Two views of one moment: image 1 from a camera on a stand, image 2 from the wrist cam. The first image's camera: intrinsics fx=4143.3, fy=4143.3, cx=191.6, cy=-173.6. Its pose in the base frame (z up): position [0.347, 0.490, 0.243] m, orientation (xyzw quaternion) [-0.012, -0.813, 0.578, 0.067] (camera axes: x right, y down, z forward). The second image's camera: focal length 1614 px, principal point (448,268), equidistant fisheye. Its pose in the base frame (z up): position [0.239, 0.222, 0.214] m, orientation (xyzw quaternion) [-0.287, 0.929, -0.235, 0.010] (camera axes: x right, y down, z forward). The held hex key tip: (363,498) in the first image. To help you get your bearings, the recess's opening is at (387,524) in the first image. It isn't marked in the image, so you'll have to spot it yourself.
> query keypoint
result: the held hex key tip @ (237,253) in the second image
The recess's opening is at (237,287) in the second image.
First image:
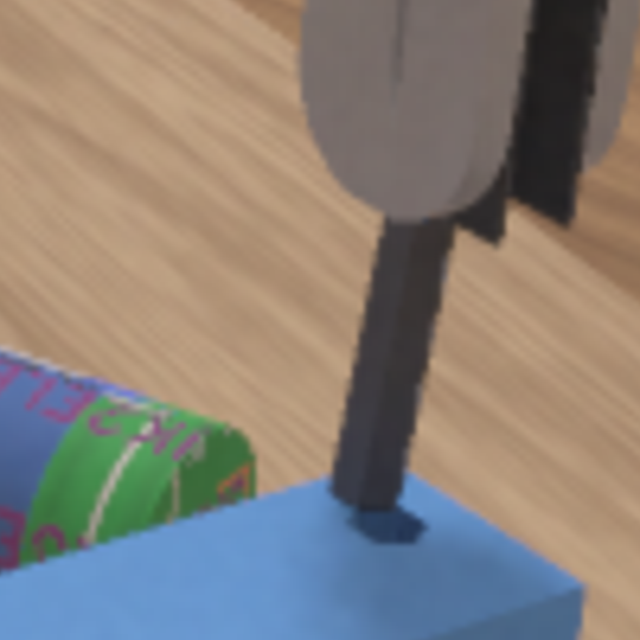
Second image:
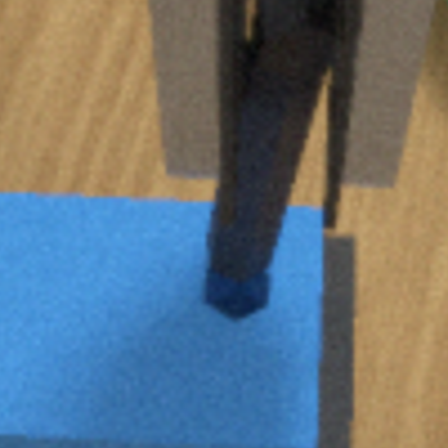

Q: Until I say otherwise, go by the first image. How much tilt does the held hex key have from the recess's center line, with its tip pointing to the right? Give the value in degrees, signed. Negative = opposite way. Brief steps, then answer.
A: Tip at (363,498)
20 mm back along its center line: (405,292)
If it were straight, that would be at (388,296)
The difference has a component of 16.9 px to the right
At about 11.36 px/mm, that's 16.9 / 11.36 = 1.5 mm
Its top leans asin(1.5 / 20) = 4° that way, so its tip points to the left
Final answer: -4

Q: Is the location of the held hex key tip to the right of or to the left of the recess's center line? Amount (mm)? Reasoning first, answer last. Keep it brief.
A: Tip at (363,498), recess at (387,524)
Gap along the axis ≈ 1.1 mm
Pushed straight in, it lands at (362,509)
Its miss has a component of 26.3 px to the left
Scale that way ≈ 11.21 px/mm
Offset = 26.3 / 11.21 = 2.3 mm
Final answer: 2.3 mm left

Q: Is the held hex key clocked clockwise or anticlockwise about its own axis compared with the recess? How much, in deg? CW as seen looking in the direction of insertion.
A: 8 degrees anticlockwise

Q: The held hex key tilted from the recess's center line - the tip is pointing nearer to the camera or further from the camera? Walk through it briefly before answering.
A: Tip at (363,498)
20 mm back along its center line: (405,292)
If it were straight, that would be at (388,296)
The difference has a component of 7.5 px further from the camera
At about 4.8 px/mm, that's 7.5 / 4.8 = 1.6 mm
Its top leans asin(1.6 / 20) = 5° that way, so its tip points nearer to the camera
Final answer: Nearer
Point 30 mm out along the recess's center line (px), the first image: (425,217)
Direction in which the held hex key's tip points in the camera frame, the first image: [-0.18, 0.95, 0.25]
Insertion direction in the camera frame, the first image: [-0.09, 0.94, 0.32]
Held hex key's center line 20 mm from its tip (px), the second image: (262,154)
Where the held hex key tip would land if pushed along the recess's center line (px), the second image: (237,258)
